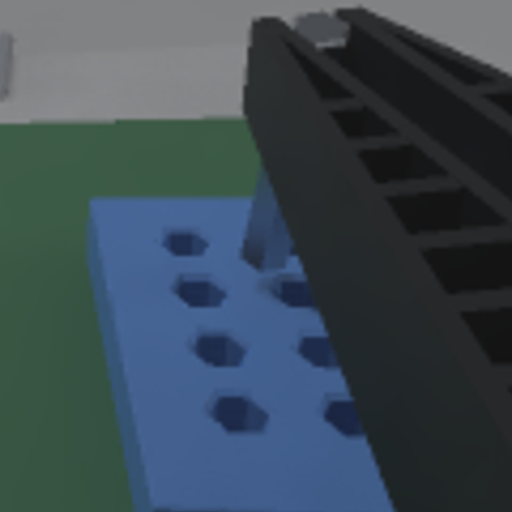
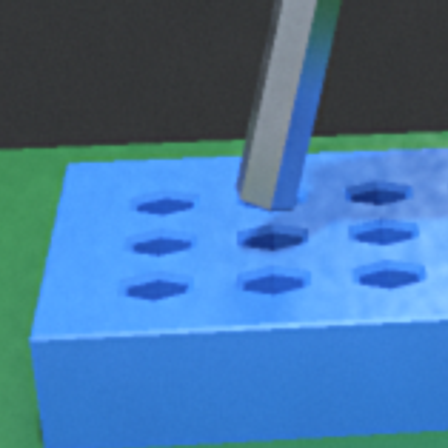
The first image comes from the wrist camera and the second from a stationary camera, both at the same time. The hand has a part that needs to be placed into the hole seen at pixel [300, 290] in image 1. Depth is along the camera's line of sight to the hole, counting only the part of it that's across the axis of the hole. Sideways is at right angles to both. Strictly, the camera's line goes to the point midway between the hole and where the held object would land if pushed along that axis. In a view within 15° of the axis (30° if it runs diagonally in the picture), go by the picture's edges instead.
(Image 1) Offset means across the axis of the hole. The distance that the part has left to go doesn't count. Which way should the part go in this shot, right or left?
It should go right.

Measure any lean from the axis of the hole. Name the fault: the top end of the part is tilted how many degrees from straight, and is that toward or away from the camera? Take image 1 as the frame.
16 degrees toward the camera

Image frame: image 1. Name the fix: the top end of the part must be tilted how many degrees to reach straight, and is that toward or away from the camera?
16 degrees away from the camera

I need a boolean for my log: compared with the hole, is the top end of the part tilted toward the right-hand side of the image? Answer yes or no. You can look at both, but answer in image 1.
yes

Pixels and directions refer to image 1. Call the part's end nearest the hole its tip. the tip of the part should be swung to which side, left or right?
right

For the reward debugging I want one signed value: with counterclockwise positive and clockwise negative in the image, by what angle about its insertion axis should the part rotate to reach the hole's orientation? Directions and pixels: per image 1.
-10°

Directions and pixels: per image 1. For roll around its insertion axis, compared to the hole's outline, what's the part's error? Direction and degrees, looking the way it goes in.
Counterclockwise 10°
